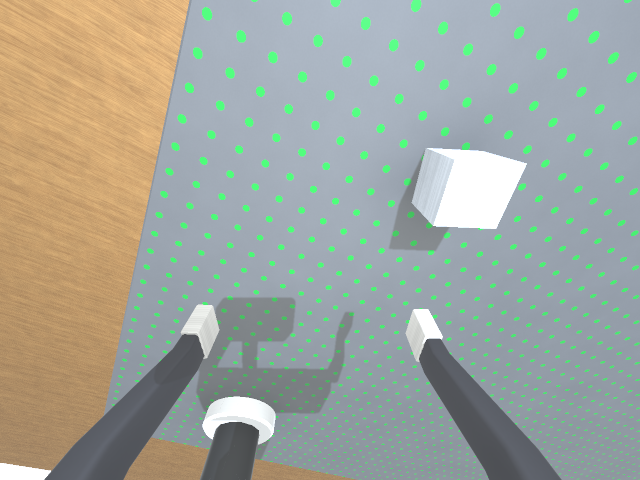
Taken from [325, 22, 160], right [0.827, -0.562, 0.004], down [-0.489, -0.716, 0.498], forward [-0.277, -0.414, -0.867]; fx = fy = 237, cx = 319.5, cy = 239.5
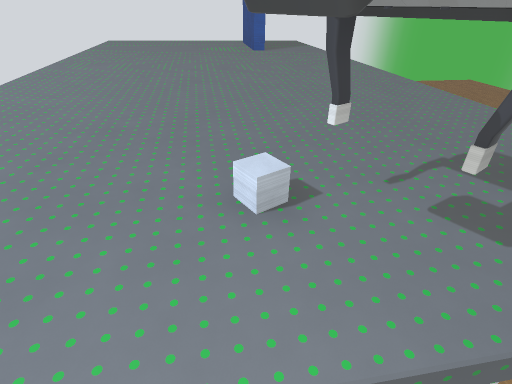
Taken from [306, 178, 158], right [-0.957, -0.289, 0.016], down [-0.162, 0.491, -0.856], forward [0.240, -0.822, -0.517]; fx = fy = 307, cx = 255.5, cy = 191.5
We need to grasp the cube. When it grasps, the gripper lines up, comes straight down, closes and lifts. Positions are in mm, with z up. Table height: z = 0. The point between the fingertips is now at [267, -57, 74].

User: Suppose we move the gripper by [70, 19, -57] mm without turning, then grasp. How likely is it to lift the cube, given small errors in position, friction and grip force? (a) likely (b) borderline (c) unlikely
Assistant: c

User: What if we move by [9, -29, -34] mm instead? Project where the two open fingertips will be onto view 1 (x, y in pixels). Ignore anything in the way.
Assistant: [275, 298] and [421, 301]

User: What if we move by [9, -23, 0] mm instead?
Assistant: [260, 335] and [441, 339]

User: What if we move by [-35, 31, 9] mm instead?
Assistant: [107, 325] and [320, 329]

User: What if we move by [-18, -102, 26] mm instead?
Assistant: [301, 458] and [461, 459]

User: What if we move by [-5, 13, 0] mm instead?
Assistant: [190, 306] and [388, 310]

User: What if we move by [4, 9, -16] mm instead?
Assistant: [220, 282] and [398, 286]

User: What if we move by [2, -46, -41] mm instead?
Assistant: [285, 309] and [418, 311]
